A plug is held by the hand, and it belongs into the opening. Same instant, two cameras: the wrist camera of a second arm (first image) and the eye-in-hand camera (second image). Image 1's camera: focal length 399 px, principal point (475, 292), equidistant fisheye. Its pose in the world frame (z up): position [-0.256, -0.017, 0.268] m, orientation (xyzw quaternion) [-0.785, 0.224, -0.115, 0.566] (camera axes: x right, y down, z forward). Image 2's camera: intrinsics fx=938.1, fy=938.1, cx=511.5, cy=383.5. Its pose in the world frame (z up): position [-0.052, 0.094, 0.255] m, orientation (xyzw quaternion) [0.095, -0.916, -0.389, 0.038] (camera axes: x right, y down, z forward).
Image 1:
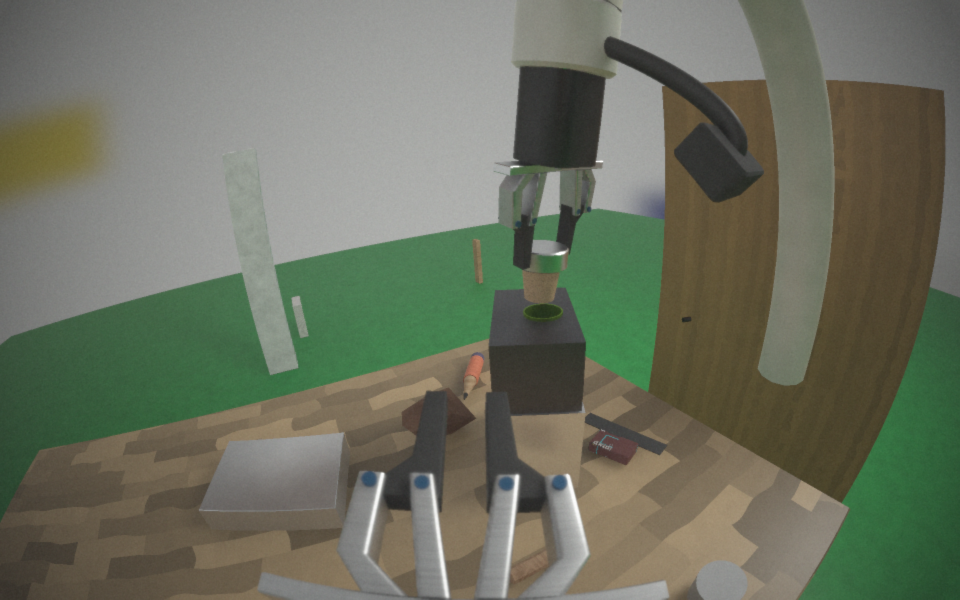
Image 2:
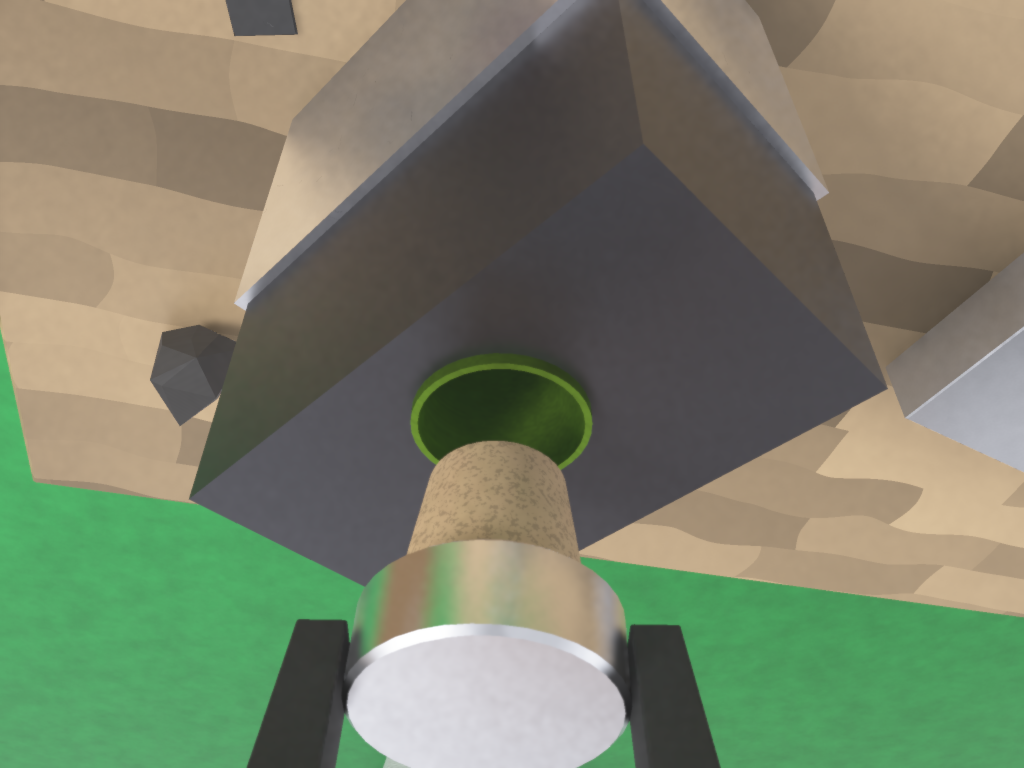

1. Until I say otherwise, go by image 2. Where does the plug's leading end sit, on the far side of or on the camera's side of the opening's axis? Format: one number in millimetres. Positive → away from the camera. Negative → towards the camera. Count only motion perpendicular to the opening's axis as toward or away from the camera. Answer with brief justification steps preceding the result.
Image 2: leading end at (497, 490), opening at (501, 427)
Image 1: leading end at (539, 297), opening at (543, 310)
Let g be the gap along the axis, d the offset away from image 2's camera, and s the offset to the right in image 2
s ≈ -0.5 mm
In image 2 it looks 10.7 mm out along the axis: 0.75 g + 0.66 d = 10.7
In image 1 it looks -3.0 mm across the axis (right is positive): -0.75 d - 0.67 s = -3.0
Solving: g = 10.4 mm, d = 4.4 mm
=> 4.4

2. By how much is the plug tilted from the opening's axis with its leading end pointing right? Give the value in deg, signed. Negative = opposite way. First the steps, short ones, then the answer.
Leading end at (497, 490)
30 mm back along its center line: (489, 640)
If it were straight, that would be at (494, 649)
The difference has a component of 4.8 px left
At about 6.72 px/mm, that's 4.8 / 6.72 = 0.7 mm
Its tail end leans asin(0.7 / 30) = 1° that way, so its leading end points right
=> 1
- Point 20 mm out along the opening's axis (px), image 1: (542, 287)
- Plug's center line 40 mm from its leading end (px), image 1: (542, 248)
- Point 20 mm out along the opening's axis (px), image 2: (499, 520)
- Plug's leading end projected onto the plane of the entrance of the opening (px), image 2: (498, 443)
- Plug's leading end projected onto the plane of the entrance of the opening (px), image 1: (539, 309)
